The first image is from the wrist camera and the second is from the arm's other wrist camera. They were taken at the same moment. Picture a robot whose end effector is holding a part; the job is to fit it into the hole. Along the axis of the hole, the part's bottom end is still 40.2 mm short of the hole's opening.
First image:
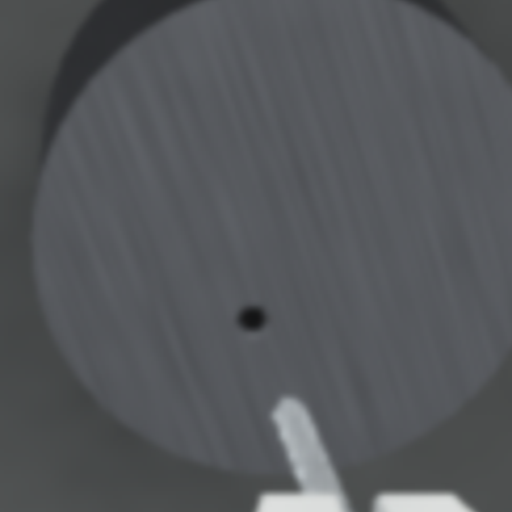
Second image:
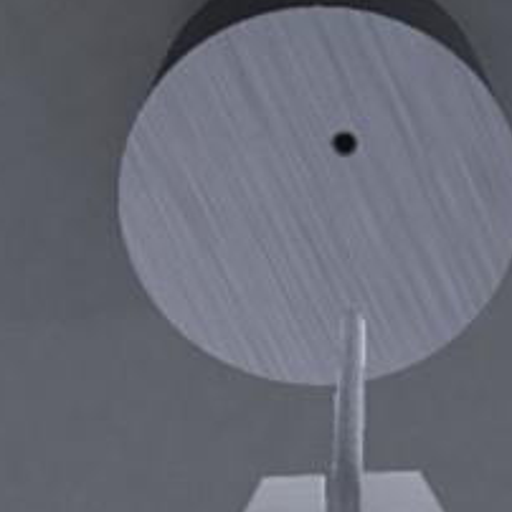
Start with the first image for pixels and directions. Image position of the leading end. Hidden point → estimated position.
(284, 399)

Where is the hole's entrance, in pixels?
(253, 321)

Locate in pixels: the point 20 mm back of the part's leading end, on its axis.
(314, 473)

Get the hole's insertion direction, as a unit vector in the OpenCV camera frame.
[0.00, -0.45, 0.89]

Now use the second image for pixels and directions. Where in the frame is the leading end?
(353, 305)

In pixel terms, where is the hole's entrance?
(344, 143)

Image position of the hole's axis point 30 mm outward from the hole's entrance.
(347, 217)

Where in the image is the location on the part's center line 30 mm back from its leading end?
(347, 455)

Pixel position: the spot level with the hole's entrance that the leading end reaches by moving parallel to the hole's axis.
(347, 191)

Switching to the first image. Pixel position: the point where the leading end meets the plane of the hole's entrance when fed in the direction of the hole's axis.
(253, 261)

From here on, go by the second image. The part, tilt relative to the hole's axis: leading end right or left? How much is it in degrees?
Right, 2°

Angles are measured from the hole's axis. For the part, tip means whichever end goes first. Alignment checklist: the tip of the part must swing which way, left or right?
left

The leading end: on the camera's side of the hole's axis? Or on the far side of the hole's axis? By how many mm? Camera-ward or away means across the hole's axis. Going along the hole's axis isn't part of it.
Far side, 7.6 mm

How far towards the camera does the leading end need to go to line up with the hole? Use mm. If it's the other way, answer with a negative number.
7.6

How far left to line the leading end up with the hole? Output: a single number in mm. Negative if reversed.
0.2

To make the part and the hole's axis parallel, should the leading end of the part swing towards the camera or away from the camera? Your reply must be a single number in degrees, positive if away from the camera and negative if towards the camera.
5
